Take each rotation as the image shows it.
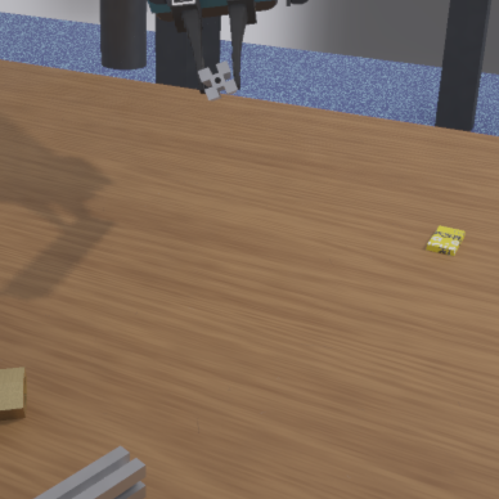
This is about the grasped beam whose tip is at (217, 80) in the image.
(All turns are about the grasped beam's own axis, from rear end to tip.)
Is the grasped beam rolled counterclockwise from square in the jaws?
Yes
